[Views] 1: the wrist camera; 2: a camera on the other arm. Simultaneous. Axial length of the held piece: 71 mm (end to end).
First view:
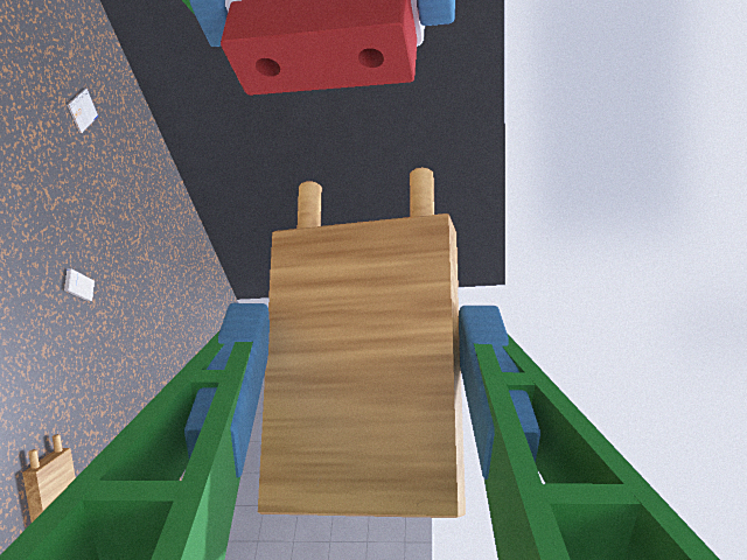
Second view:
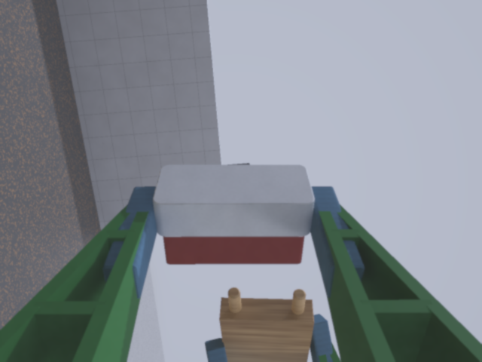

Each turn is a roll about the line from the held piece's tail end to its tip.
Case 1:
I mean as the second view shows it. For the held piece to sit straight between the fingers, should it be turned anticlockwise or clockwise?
Anticlockwise

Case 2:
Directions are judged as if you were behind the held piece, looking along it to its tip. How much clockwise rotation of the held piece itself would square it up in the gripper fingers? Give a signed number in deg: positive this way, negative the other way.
16

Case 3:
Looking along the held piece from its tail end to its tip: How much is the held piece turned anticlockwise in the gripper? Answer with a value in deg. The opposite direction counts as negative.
16

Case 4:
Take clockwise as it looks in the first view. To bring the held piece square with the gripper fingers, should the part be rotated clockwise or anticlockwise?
Clockwise

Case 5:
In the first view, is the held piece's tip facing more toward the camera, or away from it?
Away
